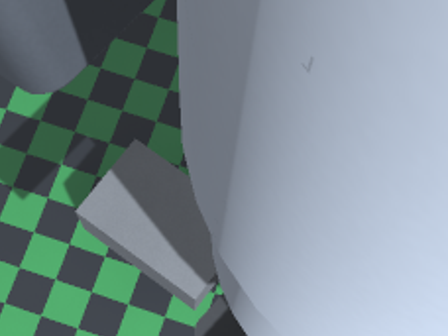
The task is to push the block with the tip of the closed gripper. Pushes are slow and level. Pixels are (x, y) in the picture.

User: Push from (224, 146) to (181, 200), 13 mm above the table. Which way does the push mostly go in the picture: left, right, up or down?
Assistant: down

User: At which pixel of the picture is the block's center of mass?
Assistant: (165, 226)

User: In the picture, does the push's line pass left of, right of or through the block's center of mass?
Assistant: Through it

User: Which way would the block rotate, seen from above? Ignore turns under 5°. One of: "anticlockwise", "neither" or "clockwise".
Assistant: neither
